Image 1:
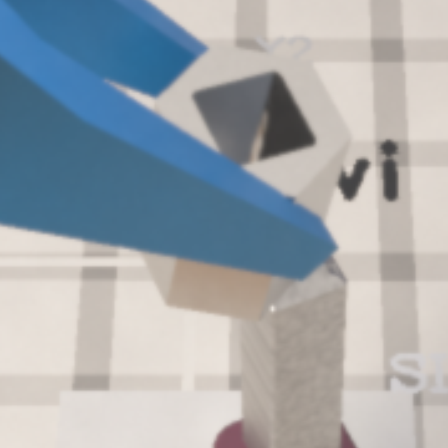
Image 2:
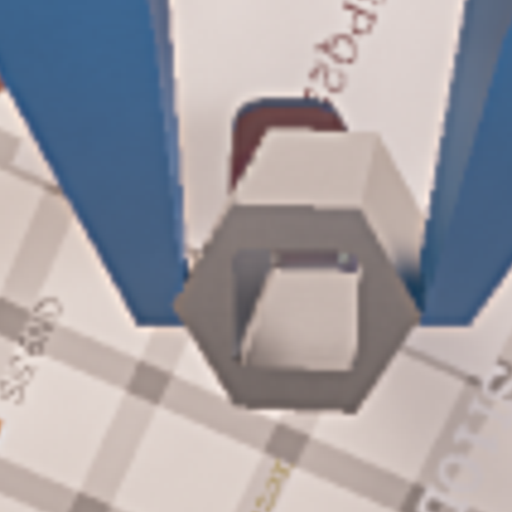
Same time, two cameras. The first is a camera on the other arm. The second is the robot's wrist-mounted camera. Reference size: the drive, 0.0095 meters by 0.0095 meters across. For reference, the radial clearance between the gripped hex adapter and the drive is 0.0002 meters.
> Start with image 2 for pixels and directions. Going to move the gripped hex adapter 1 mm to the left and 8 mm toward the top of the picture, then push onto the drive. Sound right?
Not yet. That move goes the wrong way. Swing the gripped hex adapter's back end 8 degrees to the right and 7 degrees toward the top of the picture, pivoting on its leading end. Move the gripped hex adapter 1 mm to the left and 8 mm toward the bottom of the picture. Then push it straight on.
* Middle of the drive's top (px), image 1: (292, 256)
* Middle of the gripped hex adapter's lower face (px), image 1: (220, 248)
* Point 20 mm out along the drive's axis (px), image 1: (293, 136)
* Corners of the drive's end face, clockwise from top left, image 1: (246, 243), (309, 220), (339, 269), (275, 293)
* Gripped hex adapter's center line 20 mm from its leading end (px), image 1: (248, 138)
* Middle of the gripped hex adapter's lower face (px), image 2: (322, 220)
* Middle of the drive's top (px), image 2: (309, 294)
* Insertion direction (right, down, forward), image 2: [0.00, -0.24, 0.97]
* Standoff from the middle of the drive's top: 5 mm
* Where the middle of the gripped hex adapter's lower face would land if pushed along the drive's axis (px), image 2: (320, 211)
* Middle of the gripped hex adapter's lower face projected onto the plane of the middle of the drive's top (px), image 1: (221, 274)
